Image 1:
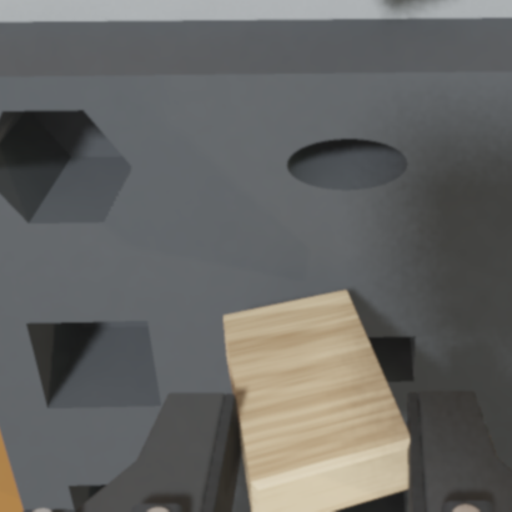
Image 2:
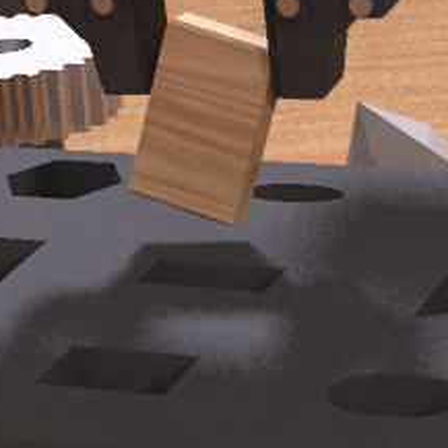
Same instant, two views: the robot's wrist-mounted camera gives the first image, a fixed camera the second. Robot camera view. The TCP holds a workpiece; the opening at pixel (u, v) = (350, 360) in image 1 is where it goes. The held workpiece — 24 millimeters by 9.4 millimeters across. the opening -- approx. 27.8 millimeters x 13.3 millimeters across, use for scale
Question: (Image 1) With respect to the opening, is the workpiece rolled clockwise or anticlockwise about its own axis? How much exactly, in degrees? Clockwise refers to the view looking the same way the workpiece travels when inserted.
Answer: 0.0°
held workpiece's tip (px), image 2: (186, 205)
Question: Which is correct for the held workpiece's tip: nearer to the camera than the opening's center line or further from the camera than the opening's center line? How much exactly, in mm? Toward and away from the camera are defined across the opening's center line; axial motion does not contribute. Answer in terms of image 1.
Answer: nearer, 18.4 mm
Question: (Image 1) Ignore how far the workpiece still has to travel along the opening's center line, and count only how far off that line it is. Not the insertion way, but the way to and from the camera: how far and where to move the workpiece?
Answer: 18.4 mm farther from the camera
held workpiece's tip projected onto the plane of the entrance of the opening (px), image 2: (189, 238)
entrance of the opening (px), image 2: (211, 275)
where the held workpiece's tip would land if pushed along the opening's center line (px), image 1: (289, 292)
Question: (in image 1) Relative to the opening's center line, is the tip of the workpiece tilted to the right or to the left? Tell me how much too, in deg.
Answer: left, 15.2°
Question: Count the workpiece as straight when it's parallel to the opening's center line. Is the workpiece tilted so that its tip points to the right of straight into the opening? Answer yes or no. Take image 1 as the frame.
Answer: no
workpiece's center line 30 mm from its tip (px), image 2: (219, 72)
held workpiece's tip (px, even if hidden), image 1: (286, 320)
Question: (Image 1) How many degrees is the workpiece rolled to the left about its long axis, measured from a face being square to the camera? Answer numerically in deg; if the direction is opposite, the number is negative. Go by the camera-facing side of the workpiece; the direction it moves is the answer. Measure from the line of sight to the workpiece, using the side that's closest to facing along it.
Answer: -10.3
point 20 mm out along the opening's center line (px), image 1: (349, 446)
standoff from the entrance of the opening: 7.5 mm
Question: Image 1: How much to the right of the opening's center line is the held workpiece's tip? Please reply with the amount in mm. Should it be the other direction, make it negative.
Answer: -13.5
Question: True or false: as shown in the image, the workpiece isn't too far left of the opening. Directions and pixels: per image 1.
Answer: False
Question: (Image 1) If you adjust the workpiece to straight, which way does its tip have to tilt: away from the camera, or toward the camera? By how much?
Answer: Toward the camera, 8.1 degrees
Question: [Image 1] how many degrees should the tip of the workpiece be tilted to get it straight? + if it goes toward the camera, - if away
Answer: +8.1°
